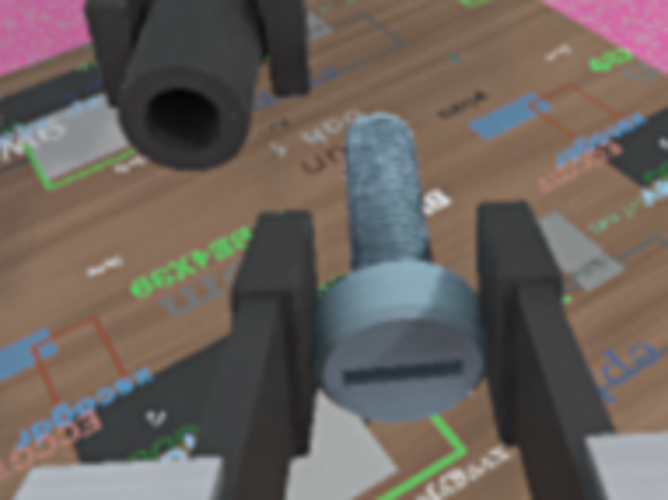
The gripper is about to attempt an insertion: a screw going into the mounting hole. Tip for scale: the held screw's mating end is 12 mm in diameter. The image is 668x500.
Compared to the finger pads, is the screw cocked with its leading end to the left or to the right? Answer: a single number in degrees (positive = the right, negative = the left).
-3

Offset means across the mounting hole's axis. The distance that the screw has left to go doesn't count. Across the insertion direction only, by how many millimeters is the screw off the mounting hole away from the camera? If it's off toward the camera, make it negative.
-8 mm

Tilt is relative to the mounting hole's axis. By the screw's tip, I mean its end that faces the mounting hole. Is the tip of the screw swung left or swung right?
It's swung left.

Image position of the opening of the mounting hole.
(183, 120)

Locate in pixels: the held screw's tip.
(378, 141)

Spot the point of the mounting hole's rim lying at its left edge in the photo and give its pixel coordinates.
(143, 115)

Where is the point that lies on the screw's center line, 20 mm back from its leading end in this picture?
(387, 220)

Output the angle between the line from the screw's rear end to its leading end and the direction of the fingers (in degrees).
22 degrees

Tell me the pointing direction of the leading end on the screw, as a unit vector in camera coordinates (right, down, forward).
[-0.11, -0.65, 0.75]

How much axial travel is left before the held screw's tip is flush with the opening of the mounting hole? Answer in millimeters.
11 mm

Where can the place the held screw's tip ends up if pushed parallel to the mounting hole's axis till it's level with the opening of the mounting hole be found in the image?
(377, 106)
